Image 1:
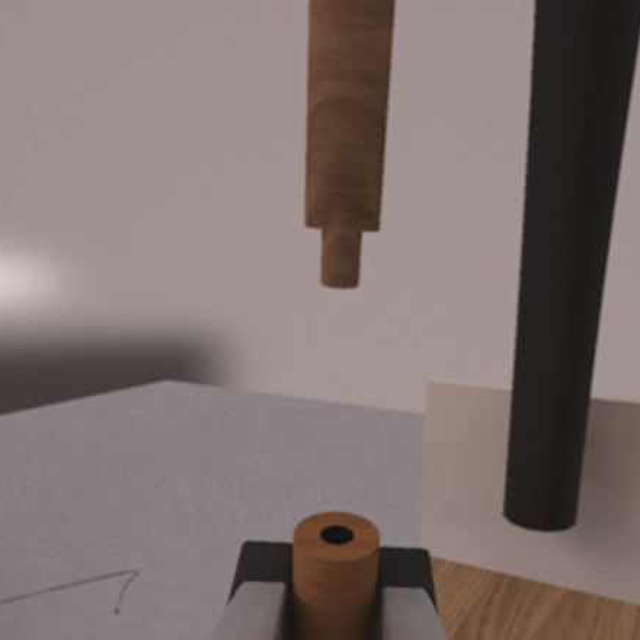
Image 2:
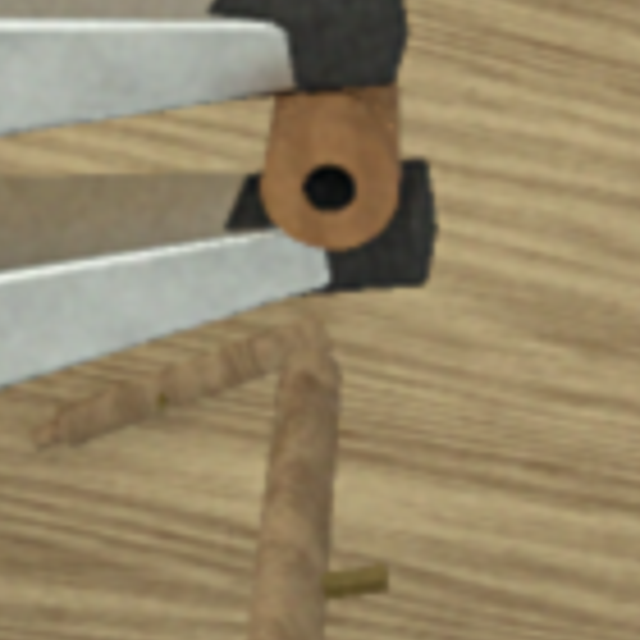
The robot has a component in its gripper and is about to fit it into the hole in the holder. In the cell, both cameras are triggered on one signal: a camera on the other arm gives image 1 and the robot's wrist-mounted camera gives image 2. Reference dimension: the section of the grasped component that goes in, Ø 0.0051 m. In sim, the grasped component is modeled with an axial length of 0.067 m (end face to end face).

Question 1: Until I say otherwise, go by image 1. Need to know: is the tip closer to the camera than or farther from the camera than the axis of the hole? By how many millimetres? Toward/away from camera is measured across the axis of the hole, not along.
Farther, 0.2 mm
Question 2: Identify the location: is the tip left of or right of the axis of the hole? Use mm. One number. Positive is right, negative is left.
-1.3
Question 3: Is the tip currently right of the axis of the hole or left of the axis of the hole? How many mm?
Left, 1.3 mm
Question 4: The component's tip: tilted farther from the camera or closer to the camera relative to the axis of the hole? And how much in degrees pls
0°
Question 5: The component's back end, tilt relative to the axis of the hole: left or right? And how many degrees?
0°
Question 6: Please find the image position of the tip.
(339, 284)
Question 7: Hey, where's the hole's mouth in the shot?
(337, 534)
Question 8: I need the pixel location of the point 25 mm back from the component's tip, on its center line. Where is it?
(349, 62)
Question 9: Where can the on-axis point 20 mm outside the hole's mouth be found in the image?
(343, 417)
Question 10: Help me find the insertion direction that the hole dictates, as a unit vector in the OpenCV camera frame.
[-0.06, 0.90, 0.42]
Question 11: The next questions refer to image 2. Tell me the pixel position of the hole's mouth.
(329, 188)
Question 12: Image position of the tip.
(310, 374)
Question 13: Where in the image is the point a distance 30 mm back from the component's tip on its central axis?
(289, 597)
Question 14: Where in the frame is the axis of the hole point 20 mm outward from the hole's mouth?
(321, 282)
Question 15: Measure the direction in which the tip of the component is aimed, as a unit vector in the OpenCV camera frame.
[0.01, -0.49, 0.87]
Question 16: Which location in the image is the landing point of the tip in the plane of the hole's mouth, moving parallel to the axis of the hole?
(329, 176)
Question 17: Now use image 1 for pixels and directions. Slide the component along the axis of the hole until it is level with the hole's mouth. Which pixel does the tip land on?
(328, 533)
